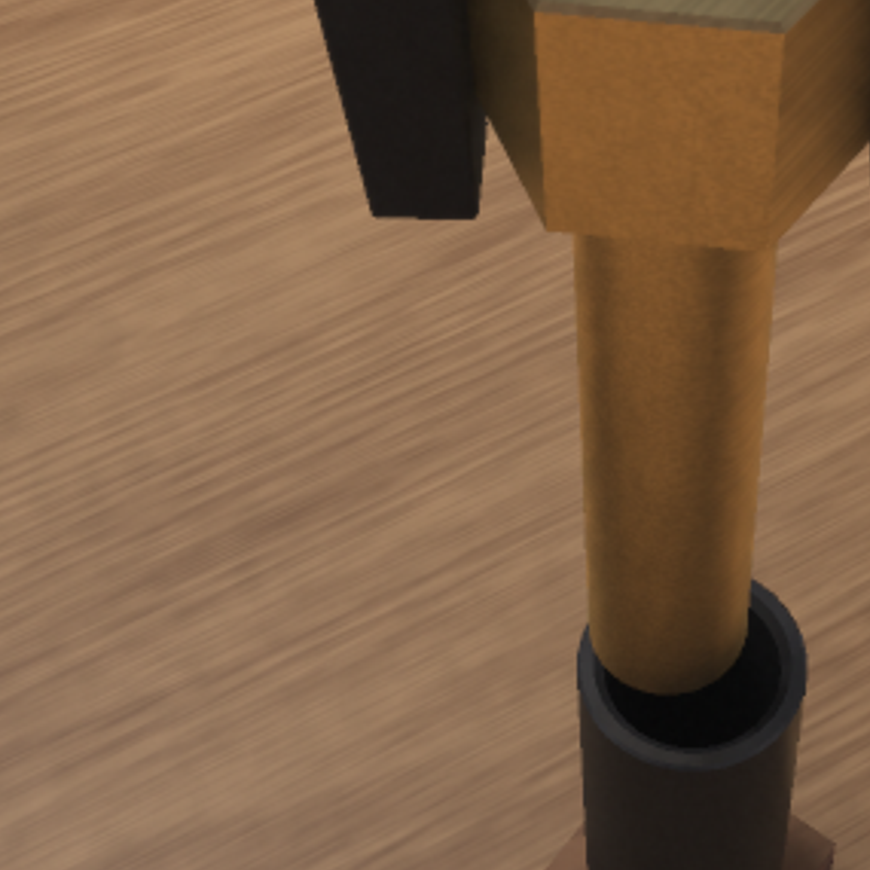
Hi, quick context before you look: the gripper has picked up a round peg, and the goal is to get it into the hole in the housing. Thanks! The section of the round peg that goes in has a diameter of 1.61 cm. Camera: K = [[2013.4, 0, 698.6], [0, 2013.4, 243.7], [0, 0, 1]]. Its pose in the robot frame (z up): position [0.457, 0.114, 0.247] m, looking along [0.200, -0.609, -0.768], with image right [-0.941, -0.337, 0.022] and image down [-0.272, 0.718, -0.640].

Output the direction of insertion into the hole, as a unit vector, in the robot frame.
[0.00, 0.00, -1.00]

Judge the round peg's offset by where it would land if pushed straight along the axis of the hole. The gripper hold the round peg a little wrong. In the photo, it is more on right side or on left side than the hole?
Left side

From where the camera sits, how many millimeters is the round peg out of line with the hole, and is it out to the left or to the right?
2.6 mm, to the left

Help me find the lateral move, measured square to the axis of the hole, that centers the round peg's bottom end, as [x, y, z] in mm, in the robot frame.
[-3.2, 1.3, 0.0]

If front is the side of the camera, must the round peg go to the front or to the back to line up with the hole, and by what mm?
To the front, 2.2 mm.
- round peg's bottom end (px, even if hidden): (667, 627)
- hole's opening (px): (692, 661)
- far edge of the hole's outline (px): (694, 583)
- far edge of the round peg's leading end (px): (669, 567)
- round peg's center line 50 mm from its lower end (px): (673, 329)
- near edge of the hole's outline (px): (690, 743)
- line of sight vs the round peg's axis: 29°
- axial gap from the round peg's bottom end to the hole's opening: 2.8 mm
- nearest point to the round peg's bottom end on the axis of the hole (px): (693, 647)
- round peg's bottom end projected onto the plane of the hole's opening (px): (667, 641)
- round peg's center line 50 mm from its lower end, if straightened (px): (673, 329)
